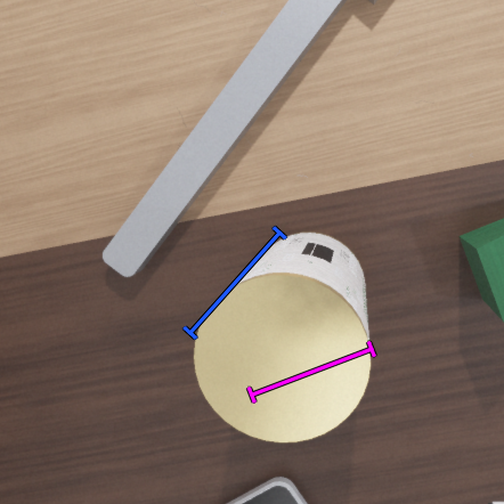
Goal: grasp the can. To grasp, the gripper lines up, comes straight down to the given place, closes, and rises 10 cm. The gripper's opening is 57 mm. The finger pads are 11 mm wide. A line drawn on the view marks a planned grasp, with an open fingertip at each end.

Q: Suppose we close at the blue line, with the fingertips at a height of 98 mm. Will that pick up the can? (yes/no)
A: no
